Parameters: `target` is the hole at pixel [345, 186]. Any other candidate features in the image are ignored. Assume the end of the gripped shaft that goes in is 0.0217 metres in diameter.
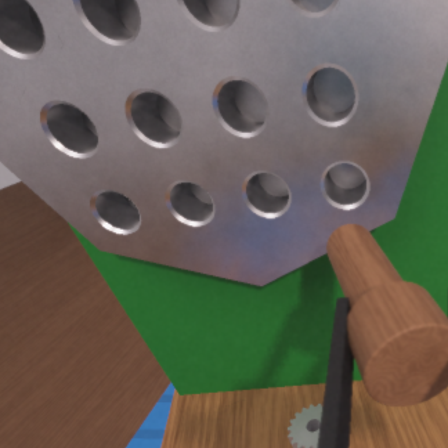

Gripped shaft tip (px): (350,246)
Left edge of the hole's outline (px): (323,182)
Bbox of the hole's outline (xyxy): [323, 164, 366, 206]
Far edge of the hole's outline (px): (342,206)
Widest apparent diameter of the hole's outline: 44 px
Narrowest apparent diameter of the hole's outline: 41 px
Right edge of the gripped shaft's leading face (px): (372,247)
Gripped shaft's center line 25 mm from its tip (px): (364,272)
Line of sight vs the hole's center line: 20 deg
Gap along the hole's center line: 37 mm
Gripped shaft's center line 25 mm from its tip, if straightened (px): (347,276)
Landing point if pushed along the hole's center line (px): (353,213)

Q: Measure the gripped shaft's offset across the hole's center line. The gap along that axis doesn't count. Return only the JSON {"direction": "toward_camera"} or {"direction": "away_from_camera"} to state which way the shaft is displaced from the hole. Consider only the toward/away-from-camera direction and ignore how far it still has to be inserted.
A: {"direction": "away_from_camera"}

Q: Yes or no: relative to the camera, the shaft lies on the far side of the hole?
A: Yes

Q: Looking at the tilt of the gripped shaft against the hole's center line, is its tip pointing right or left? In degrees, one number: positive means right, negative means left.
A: -16

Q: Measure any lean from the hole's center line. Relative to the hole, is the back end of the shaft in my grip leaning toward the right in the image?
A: Yes

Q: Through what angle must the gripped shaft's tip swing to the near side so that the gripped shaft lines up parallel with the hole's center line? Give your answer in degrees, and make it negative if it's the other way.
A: 5

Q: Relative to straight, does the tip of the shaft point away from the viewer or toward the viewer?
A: away
